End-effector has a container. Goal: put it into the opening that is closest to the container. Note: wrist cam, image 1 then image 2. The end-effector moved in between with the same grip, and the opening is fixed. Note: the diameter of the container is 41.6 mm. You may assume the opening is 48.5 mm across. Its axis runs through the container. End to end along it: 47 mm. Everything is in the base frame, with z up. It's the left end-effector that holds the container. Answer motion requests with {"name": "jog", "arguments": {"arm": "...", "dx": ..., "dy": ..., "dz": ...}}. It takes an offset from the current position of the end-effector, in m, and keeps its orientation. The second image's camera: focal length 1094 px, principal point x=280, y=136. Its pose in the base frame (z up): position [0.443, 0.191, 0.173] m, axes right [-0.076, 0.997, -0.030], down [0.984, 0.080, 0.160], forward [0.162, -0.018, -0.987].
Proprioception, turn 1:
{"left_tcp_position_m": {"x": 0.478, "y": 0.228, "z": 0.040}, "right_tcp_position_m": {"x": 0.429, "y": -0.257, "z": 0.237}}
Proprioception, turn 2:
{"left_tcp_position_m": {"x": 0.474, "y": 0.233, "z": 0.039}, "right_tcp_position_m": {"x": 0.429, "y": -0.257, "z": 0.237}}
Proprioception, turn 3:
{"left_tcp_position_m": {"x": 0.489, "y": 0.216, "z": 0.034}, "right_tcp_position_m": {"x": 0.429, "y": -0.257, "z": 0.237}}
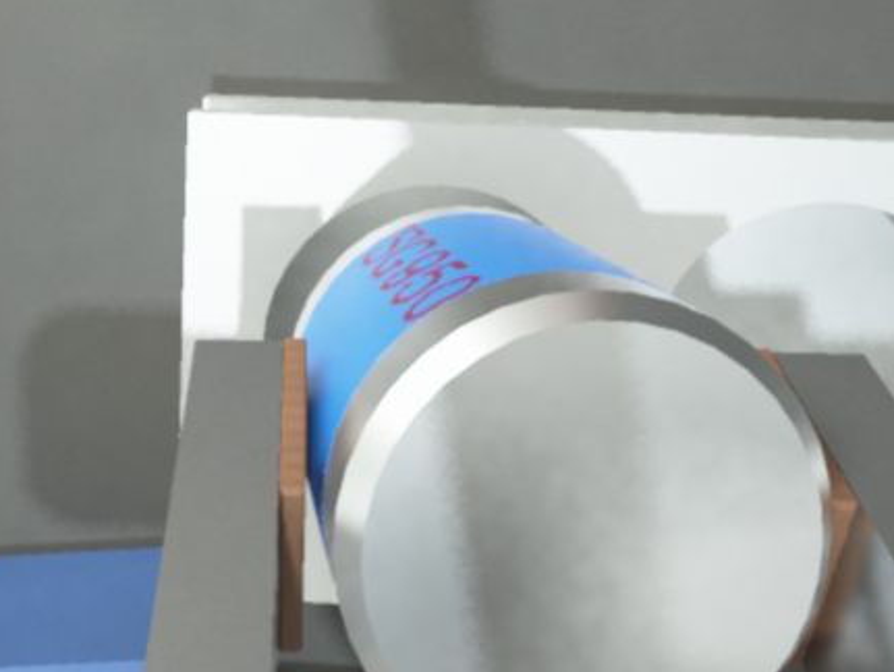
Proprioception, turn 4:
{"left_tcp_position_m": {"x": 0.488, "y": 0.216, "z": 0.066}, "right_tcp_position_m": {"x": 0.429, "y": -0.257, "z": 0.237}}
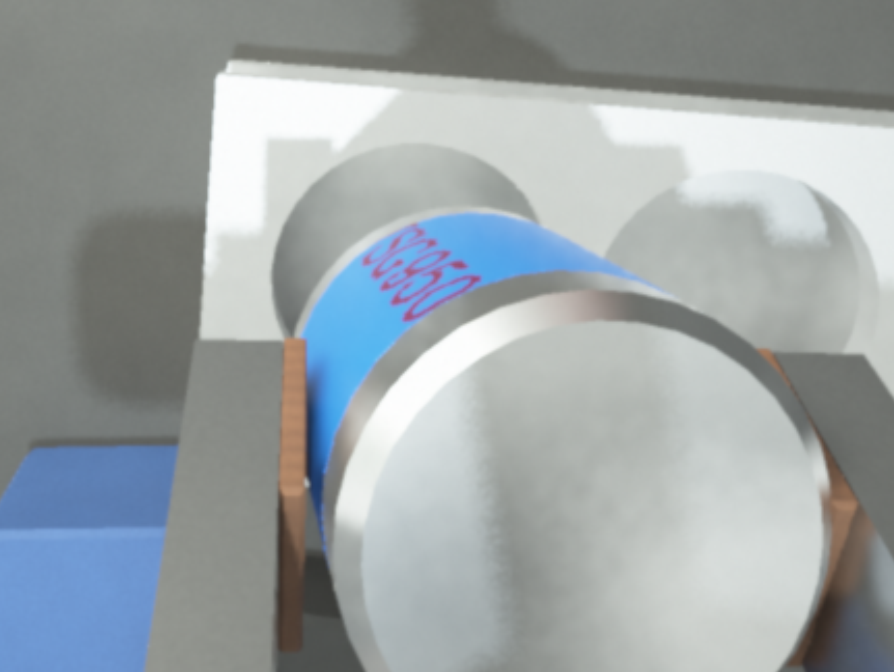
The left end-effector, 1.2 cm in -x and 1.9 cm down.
{"name": "jog", "arguments": {"arm": "left", "dx": -0.012, "dy": 0.000, "dz": -0.019}}
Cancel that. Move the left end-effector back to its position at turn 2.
{"name": "jog", "arguments": {"arm": "left", "dx": -0.014, "dy": 0.017, "dz": -0.027}}
